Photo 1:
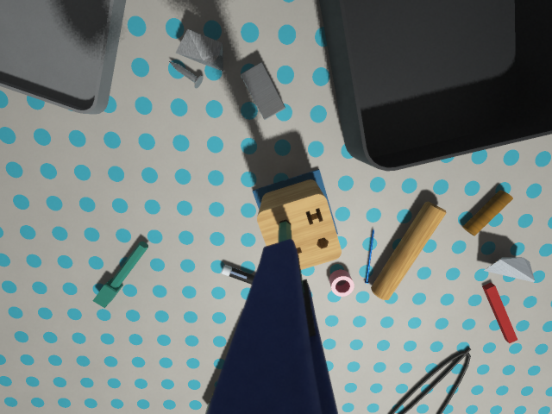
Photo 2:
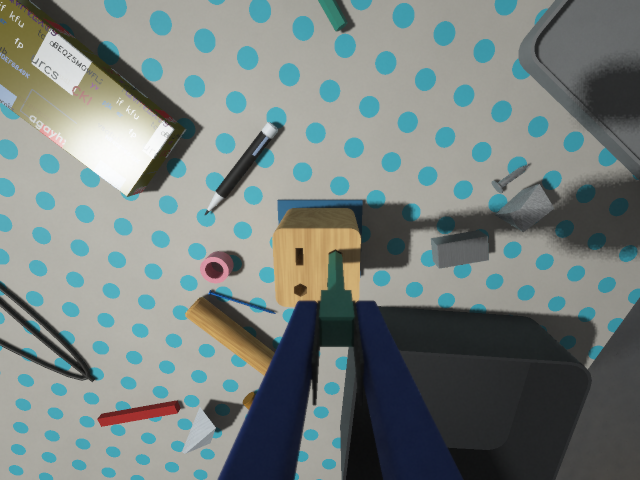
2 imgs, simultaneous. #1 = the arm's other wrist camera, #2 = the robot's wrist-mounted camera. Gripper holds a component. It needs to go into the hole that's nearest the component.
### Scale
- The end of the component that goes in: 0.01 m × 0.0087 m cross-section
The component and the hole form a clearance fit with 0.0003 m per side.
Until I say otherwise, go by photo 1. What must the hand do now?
It's lined up and straight, so slide it straight in.
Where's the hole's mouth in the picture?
(284, 225)
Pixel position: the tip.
(284, 227)
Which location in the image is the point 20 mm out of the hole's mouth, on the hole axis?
(285, 235)
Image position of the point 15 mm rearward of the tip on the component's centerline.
(284, 234)
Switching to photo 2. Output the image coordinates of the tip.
(335, 258)
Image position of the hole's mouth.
(335, 256)
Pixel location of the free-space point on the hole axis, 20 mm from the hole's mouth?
(335, 268)
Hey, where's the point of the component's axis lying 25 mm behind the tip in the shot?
(335, 274)
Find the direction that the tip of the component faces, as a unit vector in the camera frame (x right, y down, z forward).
[0.00, -0.30, 0.95]
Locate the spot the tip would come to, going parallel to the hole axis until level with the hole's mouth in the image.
(335, 256)
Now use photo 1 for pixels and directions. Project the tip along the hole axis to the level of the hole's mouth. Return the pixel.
(284, 225)
